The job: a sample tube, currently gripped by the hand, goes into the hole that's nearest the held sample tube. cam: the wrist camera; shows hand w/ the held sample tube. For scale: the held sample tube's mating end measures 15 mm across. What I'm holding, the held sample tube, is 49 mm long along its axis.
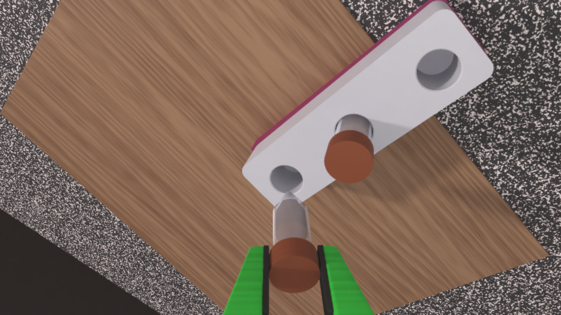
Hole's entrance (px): [286, 180]
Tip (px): [289, 195]
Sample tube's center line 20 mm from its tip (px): [290, 222]
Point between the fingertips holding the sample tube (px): [293, 251]
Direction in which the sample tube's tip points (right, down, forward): [-0.02, -0.49, 0.87]
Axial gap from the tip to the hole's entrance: 1.0 cm
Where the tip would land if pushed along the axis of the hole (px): [293, 183]
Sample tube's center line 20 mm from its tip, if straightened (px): [278, 221]
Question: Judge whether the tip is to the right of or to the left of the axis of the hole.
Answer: Right
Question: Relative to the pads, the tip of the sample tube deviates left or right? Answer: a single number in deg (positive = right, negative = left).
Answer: 0
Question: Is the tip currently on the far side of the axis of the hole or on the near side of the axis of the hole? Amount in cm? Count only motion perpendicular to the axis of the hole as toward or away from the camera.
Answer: 0.0 cm
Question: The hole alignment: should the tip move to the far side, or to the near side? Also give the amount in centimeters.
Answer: 0.0 cm
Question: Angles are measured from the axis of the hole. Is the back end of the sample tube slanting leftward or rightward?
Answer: It slants rightward.
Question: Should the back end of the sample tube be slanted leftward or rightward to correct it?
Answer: It should be slanted leftward.
